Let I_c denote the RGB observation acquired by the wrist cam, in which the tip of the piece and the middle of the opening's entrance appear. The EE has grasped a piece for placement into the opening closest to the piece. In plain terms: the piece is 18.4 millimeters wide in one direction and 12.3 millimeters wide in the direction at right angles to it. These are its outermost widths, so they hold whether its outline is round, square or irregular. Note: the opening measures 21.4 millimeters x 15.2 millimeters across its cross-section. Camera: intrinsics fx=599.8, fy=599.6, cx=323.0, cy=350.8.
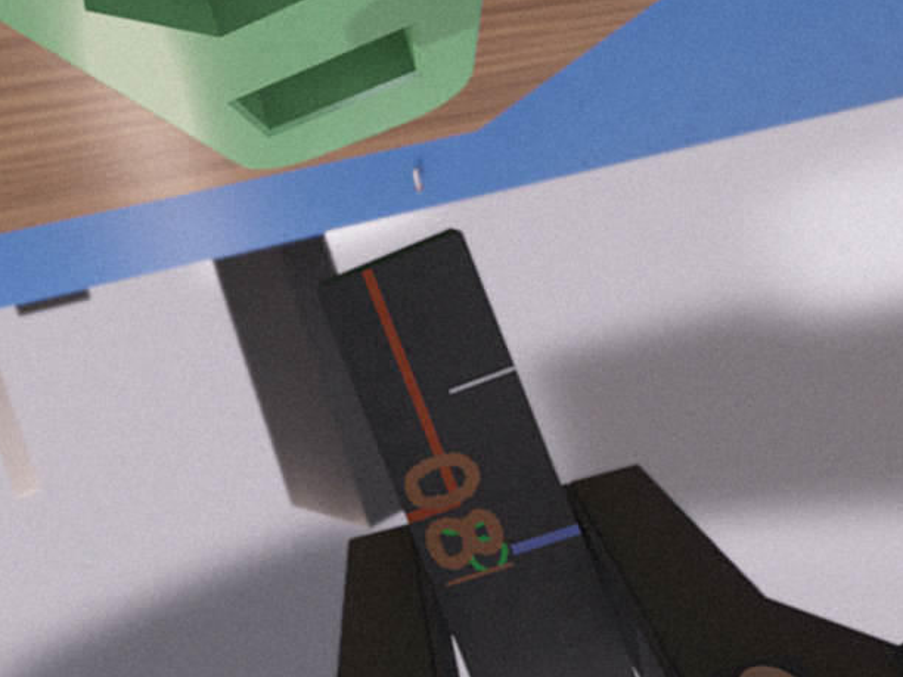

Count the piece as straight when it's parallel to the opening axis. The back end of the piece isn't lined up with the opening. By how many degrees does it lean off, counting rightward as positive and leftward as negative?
+4°

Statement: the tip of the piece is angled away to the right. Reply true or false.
false

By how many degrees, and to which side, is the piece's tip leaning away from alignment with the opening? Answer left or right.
4 degrees, left

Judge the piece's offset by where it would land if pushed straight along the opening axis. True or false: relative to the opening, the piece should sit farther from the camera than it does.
False

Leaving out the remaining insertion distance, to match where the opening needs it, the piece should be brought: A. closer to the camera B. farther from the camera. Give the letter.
A

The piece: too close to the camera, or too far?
Too far
